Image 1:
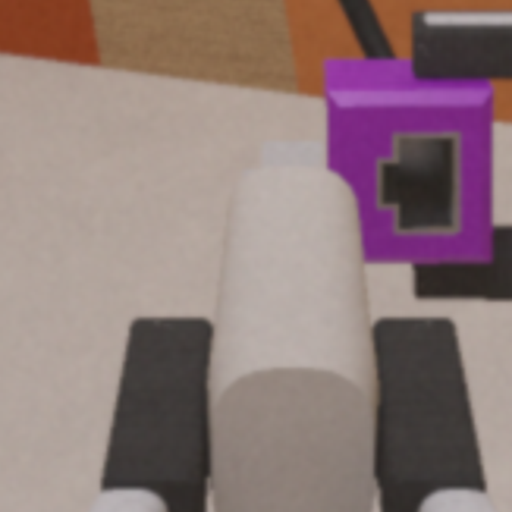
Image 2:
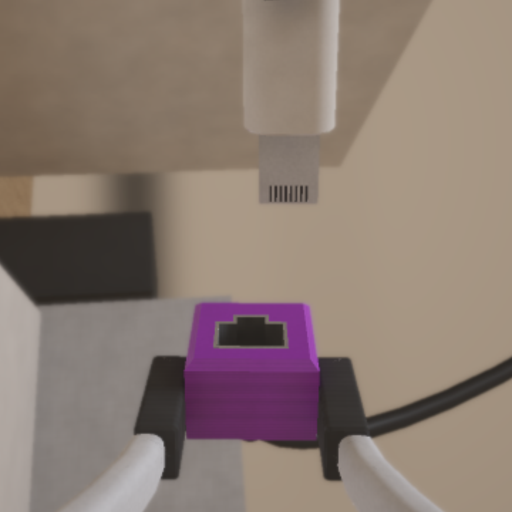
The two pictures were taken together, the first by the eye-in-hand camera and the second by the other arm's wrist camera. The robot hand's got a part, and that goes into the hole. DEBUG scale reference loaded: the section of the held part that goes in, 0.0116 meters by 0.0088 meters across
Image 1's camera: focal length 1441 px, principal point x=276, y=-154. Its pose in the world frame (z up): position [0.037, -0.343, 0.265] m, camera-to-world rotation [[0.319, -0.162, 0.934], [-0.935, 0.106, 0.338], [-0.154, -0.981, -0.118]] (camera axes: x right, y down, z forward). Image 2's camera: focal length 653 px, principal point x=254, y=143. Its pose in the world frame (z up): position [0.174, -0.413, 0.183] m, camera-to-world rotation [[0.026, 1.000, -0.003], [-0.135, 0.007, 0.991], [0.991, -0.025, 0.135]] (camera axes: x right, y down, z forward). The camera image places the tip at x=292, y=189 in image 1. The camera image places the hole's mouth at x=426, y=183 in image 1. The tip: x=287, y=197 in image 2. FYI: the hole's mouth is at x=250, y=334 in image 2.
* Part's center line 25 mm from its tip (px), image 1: x=292, y=286
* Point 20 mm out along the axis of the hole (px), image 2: x=251, y=236
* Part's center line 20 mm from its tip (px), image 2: x=289, y=100
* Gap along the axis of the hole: 20 mm
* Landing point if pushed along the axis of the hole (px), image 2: x=285, y=287
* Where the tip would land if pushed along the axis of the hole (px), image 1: x=292, y=131

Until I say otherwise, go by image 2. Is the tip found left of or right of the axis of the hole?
Right

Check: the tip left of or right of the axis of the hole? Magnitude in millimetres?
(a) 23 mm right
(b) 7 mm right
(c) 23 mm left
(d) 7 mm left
b

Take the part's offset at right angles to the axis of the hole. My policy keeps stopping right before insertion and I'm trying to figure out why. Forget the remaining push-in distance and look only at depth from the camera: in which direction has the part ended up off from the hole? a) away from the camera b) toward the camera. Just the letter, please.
a

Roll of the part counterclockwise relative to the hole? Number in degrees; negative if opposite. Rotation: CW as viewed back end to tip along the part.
-1
